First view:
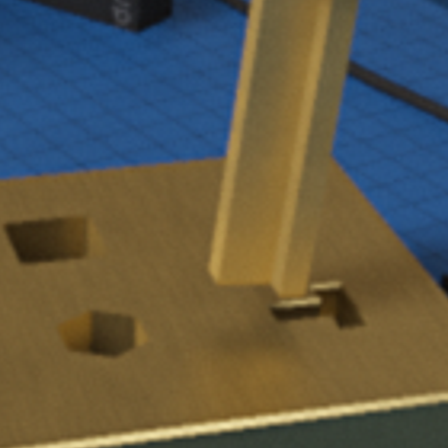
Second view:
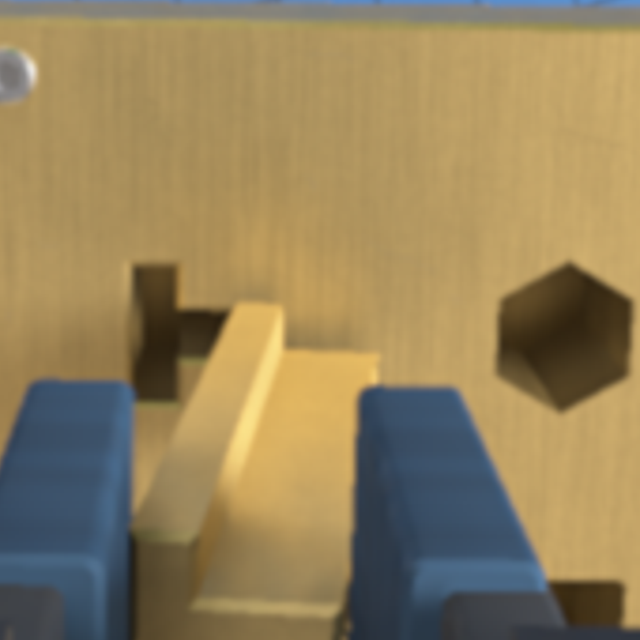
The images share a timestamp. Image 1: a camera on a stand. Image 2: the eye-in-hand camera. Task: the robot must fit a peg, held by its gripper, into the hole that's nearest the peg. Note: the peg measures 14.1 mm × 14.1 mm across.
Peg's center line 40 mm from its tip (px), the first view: (289, 59)
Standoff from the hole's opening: 6 mm
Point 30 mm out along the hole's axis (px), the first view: (325, 149)

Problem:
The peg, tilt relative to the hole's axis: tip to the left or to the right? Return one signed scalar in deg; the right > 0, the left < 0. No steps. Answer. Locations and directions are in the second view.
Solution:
6.2

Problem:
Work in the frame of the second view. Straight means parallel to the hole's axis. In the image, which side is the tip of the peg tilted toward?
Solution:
Right
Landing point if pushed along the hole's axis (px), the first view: (250, 308)
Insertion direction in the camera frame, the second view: [-0.03, -0.31, 0.95]
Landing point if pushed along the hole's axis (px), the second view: (304, 360)
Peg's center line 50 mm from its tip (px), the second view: (263, 530)
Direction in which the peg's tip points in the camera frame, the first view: [-0.12, 0.88, 0.46]
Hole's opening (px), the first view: (314, 308)
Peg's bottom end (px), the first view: (252, 279)

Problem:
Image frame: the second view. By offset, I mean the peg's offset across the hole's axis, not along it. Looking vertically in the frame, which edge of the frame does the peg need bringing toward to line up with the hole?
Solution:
The top edge

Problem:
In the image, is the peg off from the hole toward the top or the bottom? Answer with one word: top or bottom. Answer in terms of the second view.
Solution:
bottom

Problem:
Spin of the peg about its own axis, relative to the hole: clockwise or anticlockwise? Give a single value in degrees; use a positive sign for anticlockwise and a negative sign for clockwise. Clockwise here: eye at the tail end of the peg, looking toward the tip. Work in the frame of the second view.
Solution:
-0.7
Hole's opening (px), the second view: (201, 335)
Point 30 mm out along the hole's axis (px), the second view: (198, 411)
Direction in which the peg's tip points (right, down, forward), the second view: [0.08, -0.30, 0.95]
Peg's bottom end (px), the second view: (306, 373)

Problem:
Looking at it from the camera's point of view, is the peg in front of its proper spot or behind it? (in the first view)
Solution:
front

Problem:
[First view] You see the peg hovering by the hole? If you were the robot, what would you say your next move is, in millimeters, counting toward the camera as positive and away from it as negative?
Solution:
-1 mm

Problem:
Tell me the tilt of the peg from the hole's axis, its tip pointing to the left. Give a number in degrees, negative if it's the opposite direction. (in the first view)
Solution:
5.7

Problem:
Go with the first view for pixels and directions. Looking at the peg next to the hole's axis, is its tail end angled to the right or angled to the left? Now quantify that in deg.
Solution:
Right, 5.7°
